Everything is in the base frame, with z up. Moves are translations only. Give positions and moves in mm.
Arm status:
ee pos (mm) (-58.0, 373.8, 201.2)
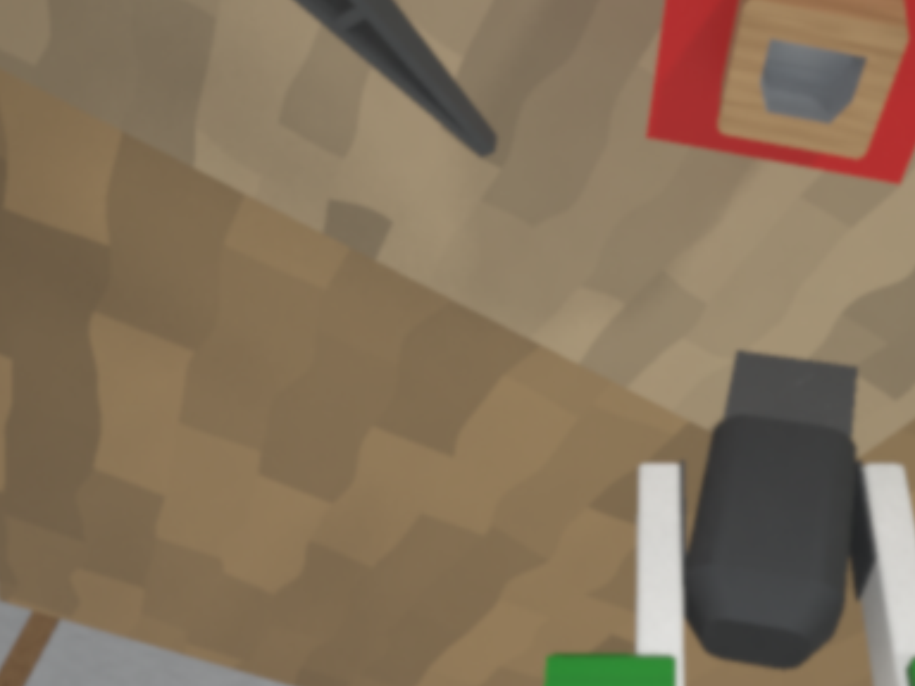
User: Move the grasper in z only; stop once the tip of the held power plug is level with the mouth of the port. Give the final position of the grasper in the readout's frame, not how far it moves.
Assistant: (-58.0, 373.8, 124.0)
